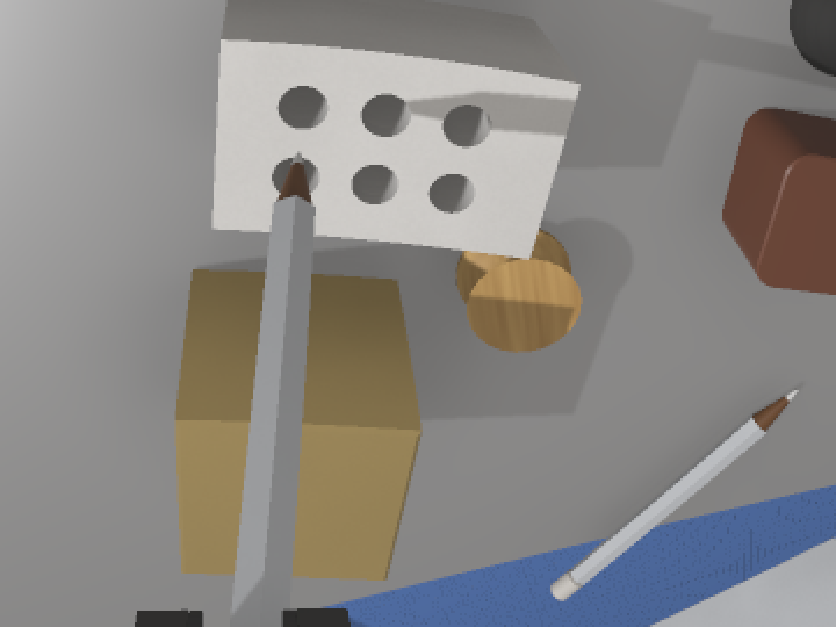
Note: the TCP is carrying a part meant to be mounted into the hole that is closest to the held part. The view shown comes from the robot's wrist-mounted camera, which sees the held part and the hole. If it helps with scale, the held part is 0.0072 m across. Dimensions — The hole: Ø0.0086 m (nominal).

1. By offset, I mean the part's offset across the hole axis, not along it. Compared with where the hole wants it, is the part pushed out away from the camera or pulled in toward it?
Pushed out
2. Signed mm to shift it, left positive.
-1.1 mm
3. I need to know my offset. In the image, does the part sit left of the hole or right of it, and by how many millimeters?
Left of it, 1.1 mm
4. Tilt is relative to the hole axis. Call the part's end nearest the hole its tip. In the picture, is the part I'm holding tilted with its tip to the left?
No
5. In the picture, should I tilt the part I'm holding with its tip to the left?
Yes
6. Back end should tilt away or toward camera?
toward
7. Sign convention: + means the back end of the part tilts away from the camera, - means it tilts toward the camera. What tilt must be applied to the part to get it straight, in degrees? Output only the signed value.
-10
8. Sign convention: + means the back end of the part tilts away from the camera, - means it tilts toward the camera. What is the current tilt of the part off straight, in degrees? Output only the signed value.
+10
